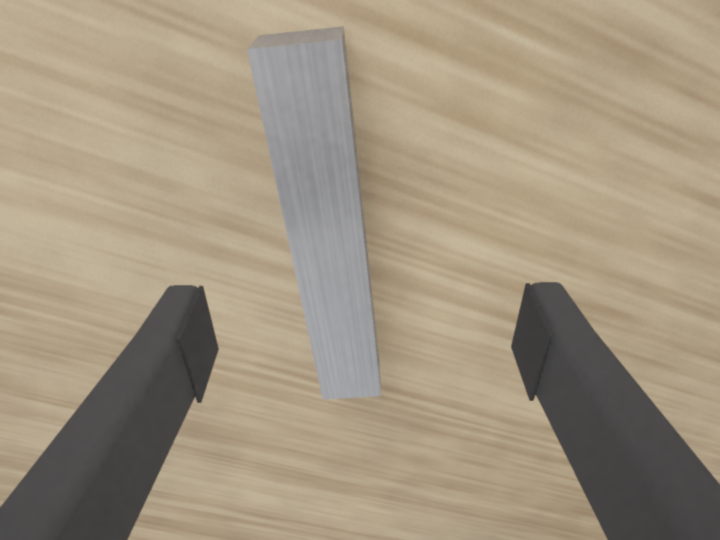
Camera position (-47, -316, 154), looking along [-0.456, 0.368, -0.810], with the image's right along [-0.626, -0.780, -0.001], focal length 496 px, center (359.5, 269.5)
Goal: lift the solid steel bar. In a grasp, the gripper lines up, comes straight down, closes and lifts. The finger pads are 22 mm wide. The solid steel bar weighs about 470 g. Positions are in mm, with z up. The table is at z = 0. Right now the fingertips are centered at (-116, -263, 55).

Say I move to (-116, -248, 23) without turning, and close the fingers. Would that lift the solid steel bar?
No.
